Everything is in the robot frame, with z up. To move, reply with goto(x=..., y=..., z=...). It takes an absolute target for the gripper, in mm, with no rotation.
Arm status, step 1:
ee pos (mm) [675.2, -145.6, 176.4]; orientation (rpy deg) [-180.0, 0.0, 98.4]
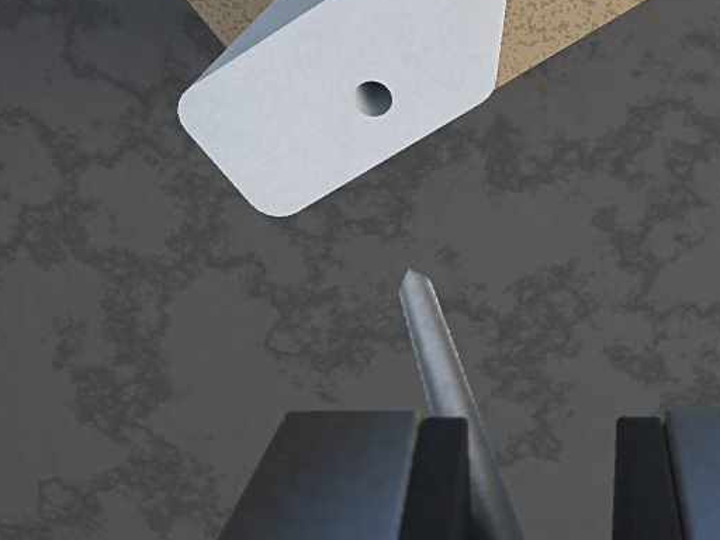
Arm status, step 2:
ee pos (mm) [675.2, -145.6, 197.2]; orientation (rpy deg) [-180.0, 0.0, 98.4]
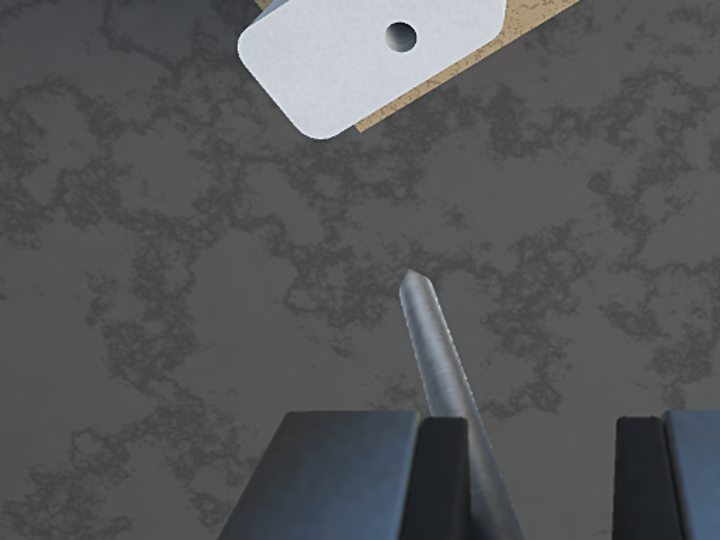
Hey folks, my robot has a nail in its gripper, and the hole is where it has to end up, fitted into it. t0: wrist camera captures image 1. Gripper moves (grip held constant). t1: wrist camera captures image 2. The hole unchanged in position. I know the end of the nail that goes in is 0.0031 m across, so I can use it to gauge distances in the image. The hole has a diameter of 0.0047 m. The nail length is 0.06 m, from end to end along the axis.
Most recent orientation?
[-180.0, 0.0, 98.4]

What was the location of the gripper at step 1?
[675.2, -145.6, 176.4]
